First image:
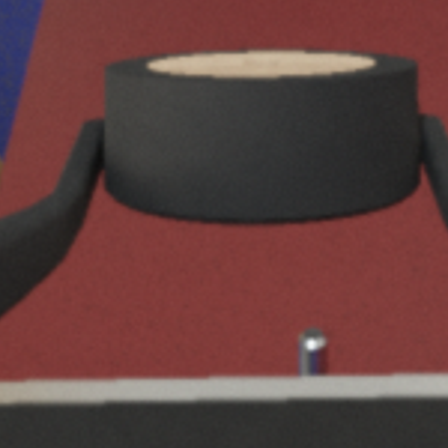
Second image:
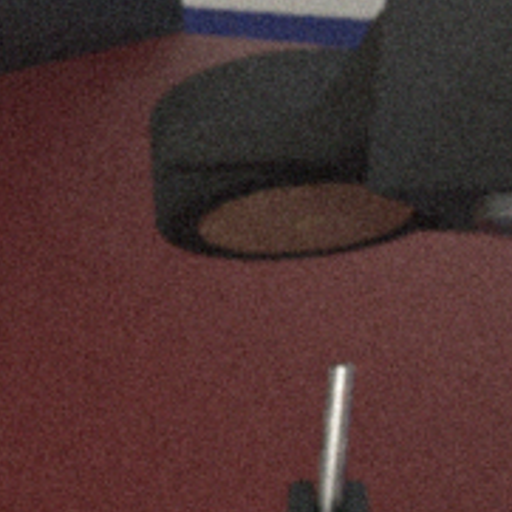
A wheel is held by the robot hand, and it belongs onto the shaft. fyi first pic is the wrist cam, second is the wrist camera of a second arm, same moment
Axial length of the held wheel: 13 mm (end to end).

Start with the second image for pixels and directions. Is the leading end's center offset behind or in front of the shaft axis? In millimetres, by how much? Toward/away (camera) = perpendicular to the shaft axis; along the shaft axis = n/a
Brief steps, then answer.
The second image: leading end at (307, 222), shaft at (342, 363)
The first image: leading end at (262, 184), shaft at (313, 333)
Let g be the gap along the axis, d the offset away from the second image's camera, and s the offset to the right in the second image
s ≈ -5.9 mm
In the second image it looks 16.0 mm out along the axis: 1.0 g + 0.01 d = 16.0
In the first image it looks -5.6 mm across the axis (right is positive): 0.76 d + 0.64 s = -5.6
Solving: g = 16.0 mm, d = -2.4 mm
Final answer: 2.4 mm in front
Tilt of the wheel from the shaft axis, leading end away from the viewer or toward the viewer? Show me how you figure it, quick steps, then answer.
If it were straight, the wheel would be seen about 98° from end-on
It's seen about 107° from end-on
Its tail end leans 107 - 98 = 9° away from the viewer, so its leading end points toward the viewer
Final answer: Toward
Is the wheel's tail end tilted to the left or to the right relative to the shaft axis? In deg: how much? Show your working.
Leading end at (307, 222)
10 mm back along its center line: (298, 144)
If it were straight, that would be at (315, 140)
The difference has a component of 17.3 px to the left
At about 8.26 px/mm, that's 17.3 / 8.26 = 2.1 mm
Its tail end leans asin(2.1 / 10) = 12° that way, so its leading end points to the right
Final answer: 12 degrees left
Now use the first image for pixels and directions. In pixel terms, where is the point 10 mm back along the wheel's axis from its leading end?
(261, 93)
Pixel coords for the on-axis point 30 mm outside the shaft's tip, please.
(312, 77)
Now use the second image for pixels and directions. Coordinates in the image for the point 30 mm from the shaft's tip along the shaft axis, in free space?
(366, 118)
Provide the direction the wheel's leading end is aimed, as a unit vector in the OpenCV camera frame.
[0.11, 0.95, -0.28]
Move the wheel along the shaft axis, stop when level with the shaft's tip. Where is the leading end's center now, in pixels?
(292, 358)
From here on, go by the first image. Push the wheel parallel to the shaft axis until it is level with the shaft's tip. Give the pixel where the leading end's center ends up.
(264, 315)
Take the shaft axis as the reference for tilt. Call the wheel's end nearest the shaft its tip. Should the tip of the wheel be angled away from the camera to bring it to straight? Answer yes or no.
yes
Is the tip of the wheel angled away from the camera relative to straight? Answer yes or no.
no
